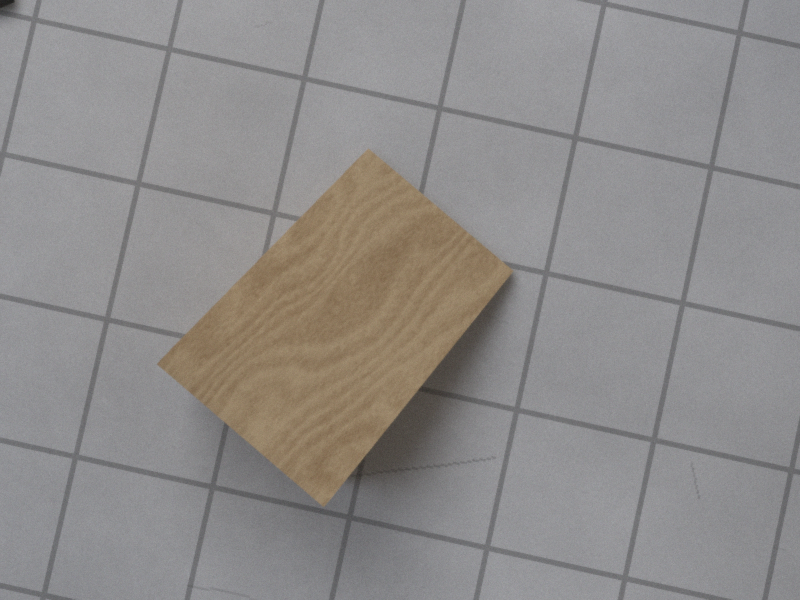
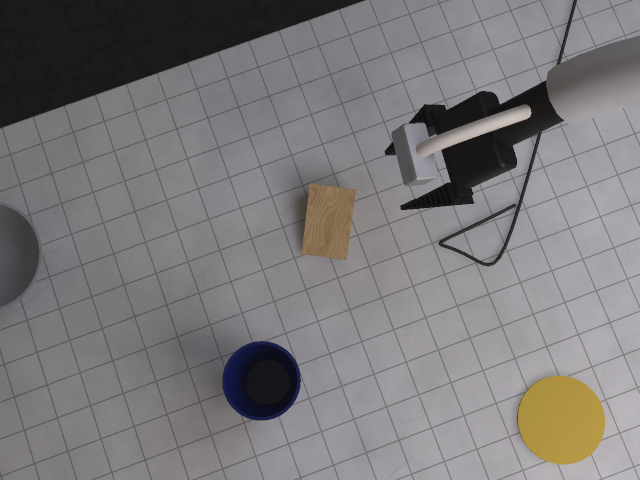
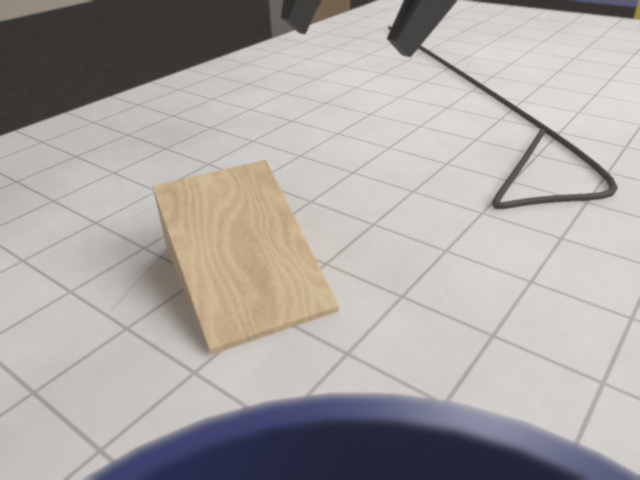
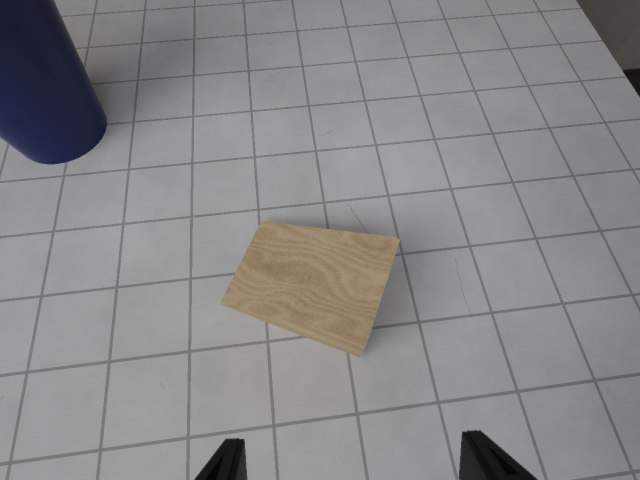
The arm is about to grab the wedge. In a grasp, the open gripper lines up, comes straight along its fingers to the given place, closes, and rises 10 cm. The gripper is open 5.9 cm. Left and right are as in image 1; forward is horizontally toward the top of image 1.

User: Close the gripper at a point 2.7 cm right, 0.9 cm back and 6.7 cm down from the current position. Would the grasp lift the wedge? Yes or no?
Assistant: No
